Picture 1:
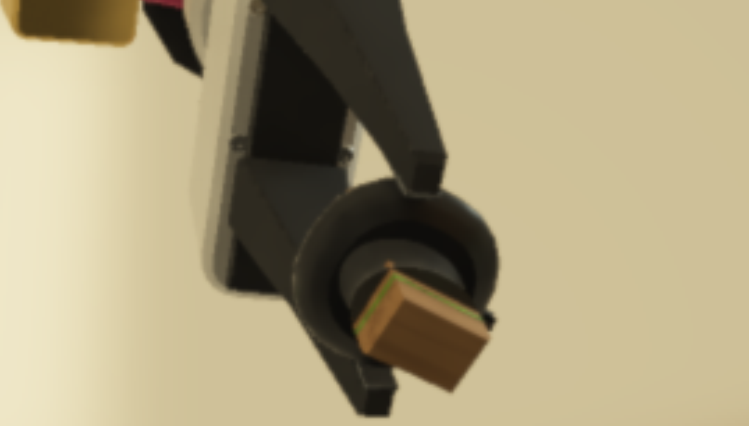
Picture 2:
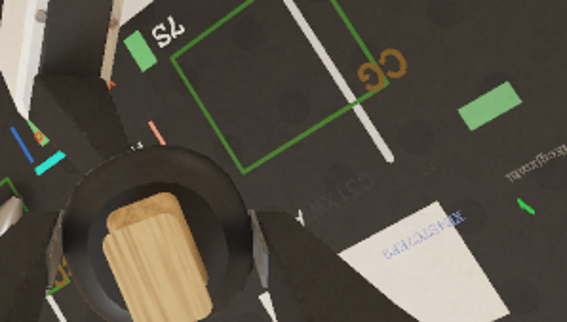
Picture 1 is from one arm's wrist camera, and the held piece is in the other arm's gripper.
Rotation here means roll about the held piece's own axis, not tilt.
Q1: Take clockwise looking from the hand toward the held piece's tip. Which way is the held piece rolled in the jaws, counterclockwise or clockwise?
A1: Counterclockwise

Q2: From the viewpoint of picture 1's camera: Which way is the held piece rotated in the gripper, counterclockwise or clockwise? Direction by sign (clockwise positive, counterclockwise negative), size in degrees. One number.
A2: 22
